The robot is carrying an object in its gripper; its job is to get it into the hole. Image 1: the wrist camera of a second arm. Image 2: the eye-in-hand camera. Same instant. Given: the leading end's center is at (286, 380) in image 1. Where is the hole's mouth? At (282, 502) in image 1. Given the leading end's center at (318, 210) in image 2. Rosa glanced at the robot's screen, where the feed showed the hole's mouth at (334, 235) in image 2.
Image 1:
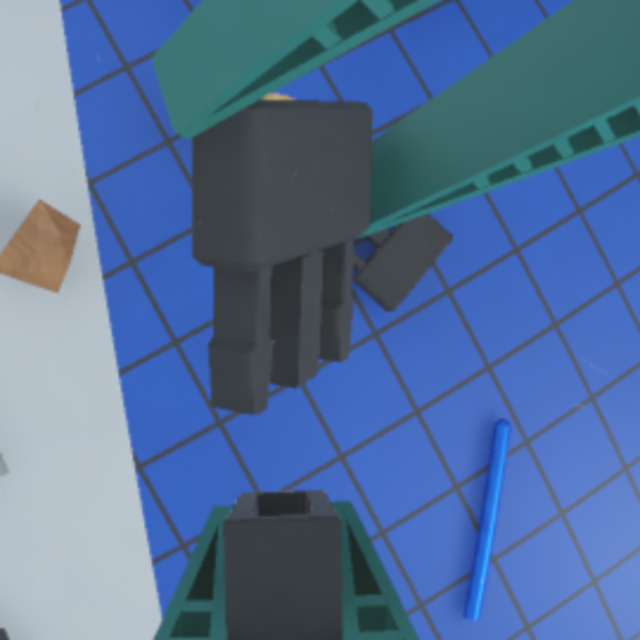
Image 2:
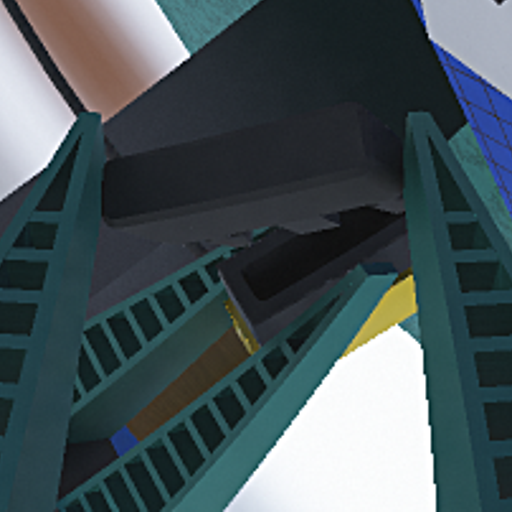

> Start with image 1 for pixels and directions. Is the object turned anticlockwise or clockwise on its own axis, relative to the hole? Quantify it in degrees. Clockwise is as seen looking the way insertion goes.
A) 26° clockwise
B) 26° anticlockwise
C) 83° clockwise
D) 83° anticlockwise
A

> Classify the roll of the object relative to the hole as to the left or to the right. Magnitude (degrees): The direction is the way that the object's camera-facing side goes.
Left, 26°

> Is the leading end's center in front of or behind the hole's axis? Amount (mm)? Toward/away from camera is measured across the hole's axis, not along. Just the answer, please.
In front, 2.5 mm

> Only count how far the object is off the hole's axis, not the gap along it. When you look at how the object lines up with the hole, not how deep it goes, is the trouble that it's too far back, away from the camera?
No

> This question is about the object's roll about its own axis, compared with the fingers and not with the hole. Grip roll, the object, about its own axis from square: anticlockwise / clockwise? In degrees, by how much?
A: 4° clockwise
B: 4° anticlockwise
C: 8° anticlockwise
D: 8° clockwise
C

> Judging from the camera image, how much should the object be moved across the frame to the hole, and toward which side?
1.1 mm toward the left

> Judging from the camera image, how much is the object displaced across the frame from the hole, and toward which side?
1.1 mm toward the right

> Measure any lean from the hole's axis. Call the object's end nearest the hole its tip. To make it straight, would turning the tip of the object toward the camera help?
Yes

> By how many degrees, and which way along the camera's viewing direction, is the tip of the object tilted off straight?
20° away from the camera

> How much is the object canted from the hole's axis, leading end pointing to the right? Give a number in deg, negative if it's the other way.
-4

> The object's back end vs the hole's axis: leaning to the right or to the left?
Right
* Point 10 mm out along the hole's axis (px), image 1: (279, 427)
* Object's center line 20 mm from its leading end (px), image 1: (291, 226)
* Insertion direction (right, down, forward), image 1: [0.03, 0.99, -0.16]
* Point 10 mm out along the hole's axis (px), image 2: (331, 212)
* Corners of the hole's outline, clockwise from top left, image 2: (238, 269), (404, 168), (428, 199), (259, 304)
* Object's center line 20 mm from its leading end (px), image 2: (272, 189)
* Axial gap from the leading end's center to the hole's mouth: 16.1 mm
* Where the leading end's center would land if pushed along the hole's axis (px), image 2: (325, 248)
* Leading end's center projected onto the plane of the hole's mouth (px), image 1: (290, 503)

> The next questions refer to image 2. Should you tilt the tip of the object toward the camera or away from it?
toward

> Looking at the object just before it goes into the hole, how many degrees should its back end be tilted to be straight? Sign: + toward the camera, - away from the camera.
-12°

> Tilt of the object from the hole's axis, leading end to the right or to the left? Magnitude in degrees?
Right, 16°

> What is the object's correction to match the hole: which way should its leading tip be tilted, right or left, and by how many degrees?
Left, 16 degrees
